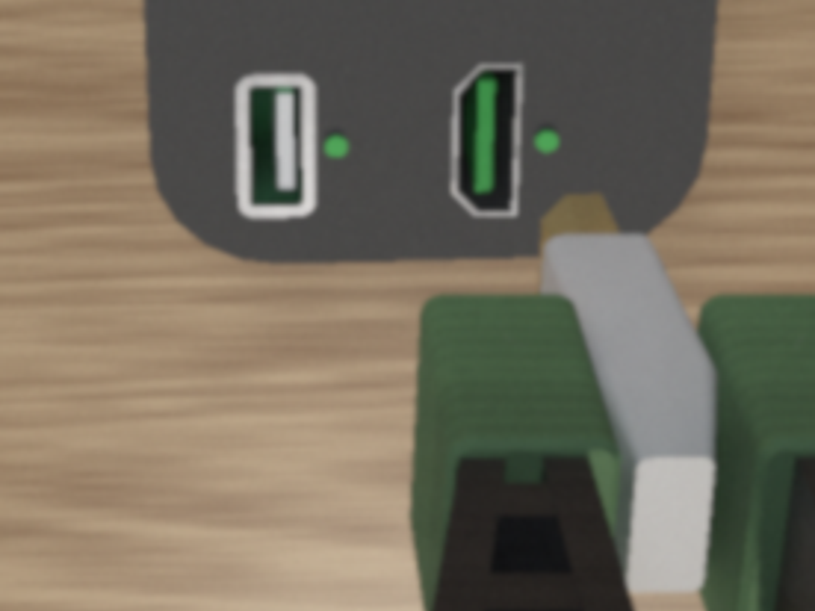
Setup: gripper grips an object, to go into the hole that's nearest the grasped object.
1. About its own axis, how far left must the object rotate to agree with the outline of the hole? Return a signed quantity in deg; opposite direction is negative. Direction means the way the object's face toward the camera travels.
1.7
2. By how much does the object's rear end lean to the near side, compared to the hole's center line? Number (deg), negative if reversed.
2.9
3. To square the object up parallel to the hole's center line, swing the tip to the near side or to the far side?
Near side
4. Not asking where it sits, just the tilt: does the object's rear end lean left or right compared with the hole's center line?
Right
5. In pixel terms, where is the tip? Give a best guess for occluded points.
(566, 272)
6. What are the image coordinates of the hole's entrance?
(486, 141)
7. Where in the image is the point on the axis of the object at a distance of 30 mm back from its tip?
(658, 496)
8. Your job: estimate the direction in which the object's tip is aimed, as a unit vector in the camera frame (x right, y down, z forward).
[-0.03, -0.33, 0.95]
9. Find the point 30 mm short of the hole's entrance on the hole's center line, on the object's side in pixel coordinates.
(538, 334)
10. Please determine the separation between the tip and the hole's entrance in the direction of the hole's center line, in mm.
22 mm
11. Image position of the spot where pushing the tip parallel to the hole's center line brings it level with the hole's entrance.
(524, 134)
